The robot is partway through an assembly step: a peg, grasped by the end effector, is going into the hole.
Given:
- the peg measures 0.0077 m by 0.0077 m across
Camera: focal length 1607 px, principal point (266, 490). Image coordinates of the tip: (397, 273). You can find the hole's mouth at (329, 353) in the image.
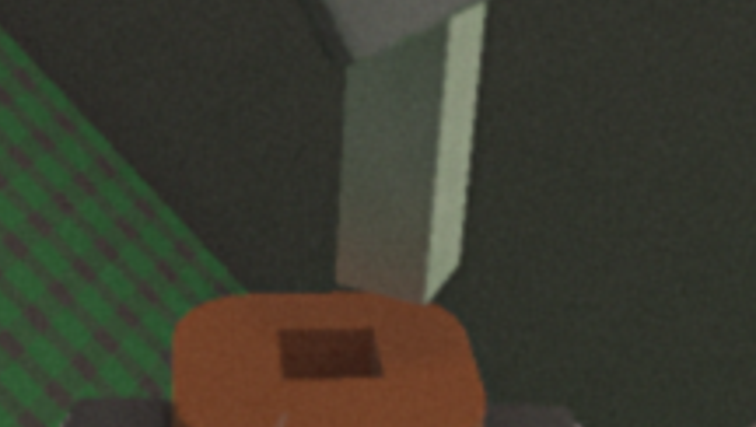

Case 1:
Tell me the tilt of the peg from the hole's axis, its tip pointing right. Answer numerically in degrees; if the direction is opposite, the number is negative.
-0.6
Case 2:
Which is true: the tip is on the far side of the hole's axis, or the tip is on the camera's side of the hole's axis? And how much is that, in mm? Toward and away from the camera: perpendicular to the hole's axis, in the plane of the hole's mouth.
Far side, 1 mm
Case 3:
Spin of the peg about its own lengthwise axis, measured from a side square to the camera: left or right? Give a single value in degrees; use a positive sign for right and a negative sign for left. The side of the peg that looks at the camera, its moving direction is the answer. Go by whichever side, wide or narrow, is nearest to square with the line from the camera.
-19.6
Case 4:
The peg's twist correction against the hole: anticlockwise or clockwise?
The twist correction is anticlockwise.
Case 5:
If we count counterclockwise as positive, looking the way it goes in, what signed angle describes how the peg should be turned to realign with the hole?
28.5°
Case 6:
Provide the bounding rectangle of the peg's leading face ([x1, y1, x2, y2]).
[335, 242, 458, 305]
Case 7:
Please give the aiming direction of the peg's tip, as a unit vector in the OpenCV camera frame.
[-0.02, 0.80, 0.60]
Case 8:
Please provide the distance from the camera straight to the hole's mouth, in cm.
13.6 cm
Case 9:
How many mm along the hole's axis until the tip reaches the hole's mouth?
7 mm
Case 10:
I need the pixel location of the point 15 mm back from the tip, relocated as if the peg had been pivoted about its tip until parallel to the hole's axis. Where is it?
(409, 97)
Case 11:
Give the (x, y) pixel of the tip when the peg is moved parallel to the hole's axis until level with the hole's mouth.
(392, 351)
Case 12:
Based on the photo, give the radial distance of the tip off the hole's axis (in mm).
5 mm
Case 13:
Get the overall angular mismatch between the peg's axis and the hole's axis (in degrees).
2.1°
